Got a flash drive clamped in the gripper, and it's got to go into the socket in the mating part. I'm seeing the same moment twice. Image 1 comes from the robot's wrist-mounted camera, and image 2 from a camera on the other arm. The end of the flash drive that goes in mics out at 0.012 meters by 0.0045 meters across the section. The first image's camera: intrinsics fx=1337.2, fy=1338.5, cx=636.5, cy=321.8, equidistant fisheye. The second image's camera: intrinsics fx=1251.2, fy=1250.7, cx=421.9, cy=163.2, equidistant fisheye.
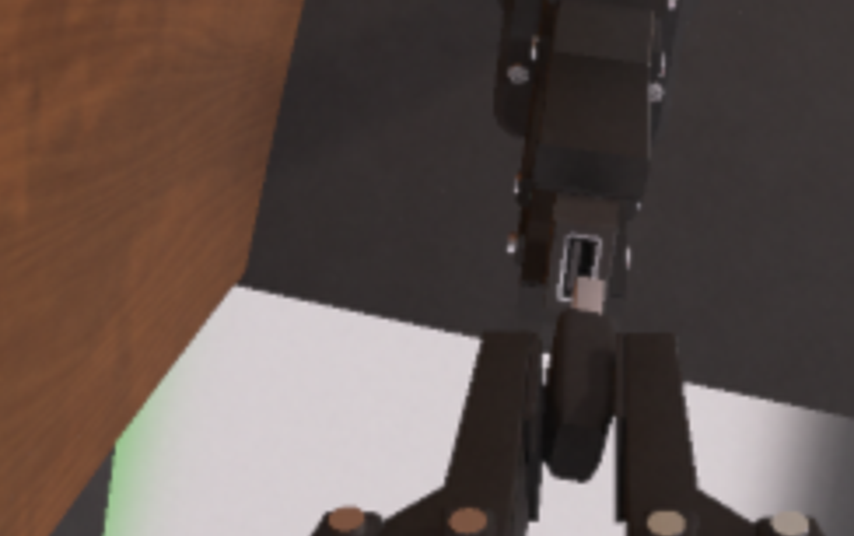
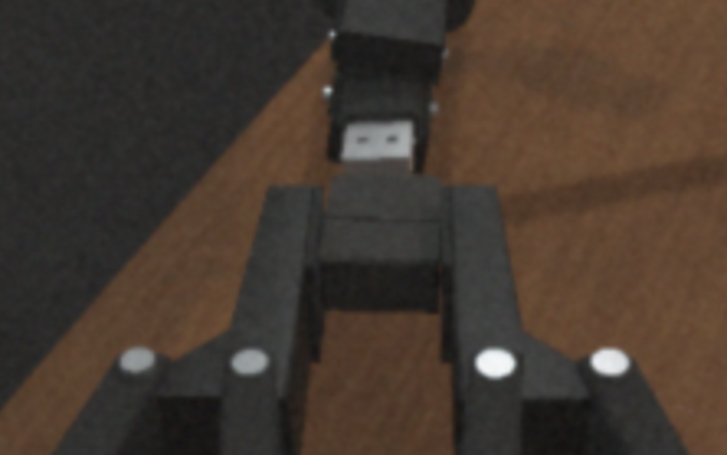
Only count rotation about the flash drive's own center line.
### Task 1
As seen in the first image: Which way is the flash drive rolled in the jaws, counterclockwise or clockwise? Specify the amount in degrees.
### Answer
11.7° clockwise

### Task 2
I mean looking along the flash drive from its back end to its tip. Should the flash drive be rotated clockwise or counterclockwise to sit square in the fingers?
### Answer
counterclockwise

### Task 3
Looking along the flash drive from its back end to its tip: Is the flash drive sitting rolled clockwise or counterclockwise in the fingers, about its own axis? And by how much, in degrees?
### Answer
11.7° clockwise

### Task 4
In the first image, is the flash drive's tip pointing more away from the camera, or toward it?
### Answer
away

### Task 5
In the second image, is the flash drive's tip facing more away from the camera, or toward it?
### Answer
toward
